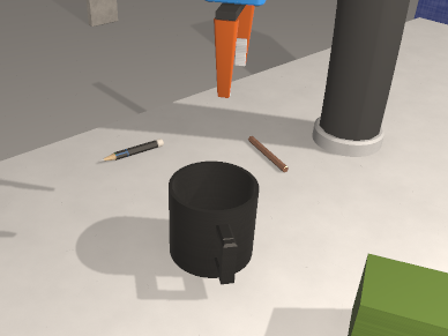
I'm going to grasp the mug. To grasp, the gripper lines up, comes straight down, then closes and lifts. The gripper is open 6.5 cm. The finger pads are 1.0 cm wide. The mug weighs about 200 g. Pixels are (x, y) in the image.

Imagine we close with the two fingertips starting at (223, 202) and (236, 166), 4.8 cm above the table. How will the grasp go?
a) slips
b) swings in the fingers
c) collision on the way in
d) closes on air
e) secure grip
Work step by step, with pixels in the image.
Way in: clear.
The fingers overlap it by 2.7 cm from their tips.
Width at the pads: 0.3 cm
Once gripped, the pads press on it head-on.
Weight: about 200 g
Center of mass: (213, 227), 4.3 cm horizontally from the middle of where it's gripped
The pads can hold that.
Answer: e
